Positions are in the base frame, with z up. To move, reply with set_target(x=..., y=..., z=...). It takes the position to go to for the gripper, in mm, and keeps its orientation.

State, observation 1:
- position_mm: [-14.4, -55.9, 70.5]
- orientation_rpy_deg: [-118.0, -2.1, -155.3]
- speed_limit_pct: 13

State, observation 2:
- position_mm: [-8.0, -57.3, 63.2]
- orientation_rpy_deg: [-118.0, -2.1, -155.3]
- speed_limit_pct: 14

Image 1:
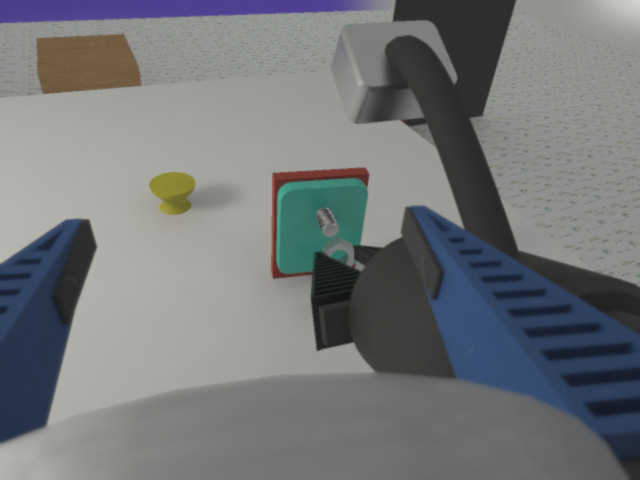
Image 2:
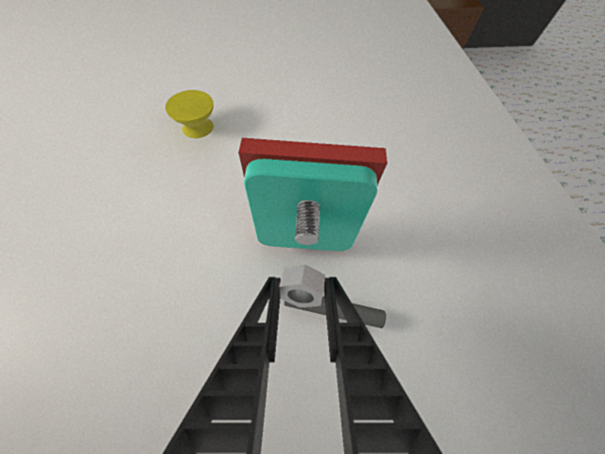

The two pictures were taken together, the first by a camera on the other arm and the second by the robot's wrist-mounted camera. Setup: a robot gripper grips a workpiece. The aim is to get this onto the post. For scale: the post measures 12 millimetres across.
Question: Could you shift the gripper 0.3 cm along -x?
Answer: set_target(x=-11.0, y=-57.3, z=63.2)
